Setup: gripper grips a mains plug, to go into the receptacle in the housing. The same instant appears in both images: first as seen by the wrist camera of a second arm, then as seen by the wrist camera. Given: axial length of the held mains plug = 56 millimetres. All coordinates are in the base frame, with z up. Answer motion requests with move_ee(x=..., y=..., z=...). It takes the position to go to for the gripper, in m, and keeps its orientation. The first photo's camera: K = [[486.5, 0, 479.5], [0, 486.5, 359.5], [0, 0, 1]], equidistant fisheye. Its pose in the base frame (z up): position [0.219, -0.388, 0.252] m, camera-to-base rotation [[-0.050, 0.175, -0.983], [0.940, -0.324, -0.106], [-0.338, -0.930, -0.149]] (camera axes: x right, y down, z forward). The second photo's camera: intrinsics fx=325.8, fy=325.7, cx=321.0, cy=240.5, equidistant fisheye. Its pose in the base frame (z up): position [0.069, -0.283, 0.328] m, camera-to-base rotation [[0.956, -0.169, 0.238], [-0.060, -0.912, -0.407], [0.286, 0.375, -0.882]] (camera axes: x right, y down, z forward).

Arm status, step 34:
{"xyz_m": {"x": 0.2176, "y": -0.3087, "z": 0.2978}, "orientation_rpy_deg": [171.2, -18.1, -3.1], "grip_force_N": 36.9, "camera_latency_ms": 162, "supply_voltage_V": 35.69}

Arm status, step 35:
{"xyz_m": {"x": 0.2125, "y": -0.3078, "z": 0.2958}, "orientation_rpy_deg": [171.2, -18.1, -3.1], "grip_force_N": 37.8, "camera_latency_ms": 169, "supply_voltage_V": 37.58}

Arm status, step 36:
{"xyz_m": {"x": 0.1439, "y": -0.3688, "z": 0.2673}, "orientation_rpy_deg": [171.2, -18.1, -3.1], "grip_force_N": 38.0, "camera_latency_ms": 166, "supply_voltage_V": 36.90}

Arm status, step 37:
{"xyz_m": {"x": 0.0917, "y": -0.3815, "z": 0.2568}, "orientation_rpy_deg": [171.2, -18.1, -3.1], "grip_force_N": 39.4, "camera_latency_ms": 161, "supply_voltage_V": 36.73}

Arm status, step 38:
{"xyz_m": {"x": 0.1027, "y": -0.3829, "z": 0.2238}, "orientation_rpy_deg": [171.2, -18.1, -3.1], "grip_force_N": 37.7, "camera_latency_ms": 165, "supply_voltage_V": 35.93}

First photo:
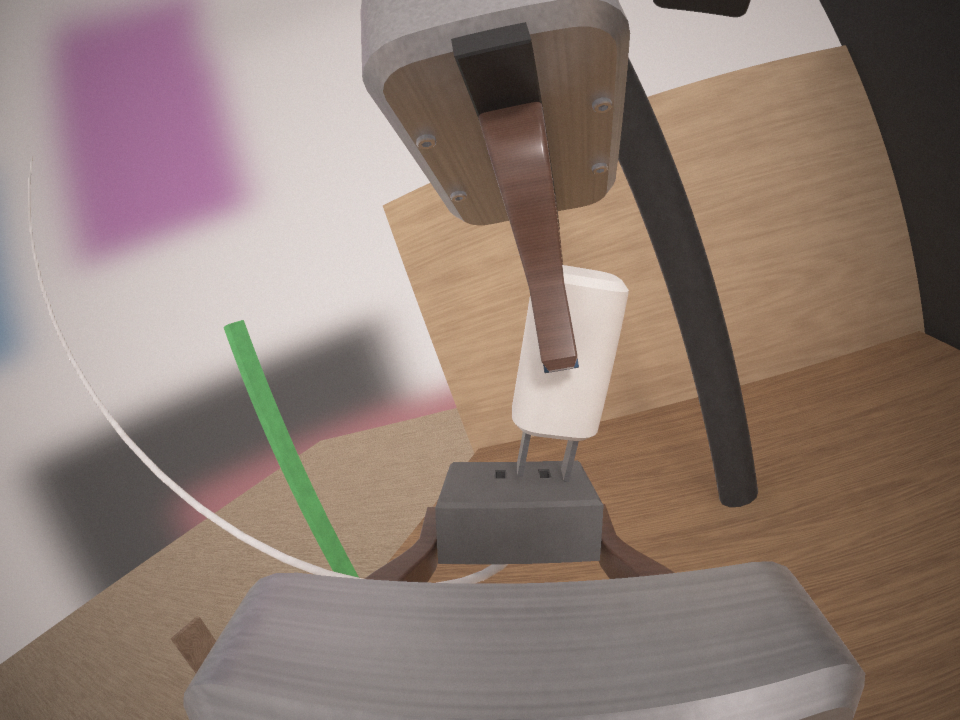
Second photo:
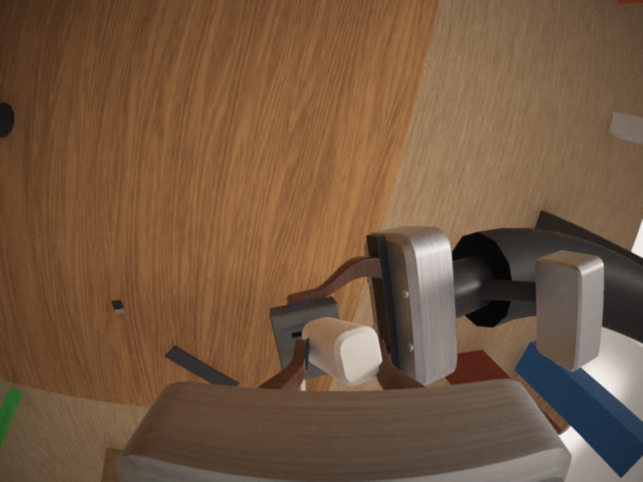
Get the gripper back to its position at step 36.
move_ee(x=0.1439, y=-0.3688, z=0.2673)
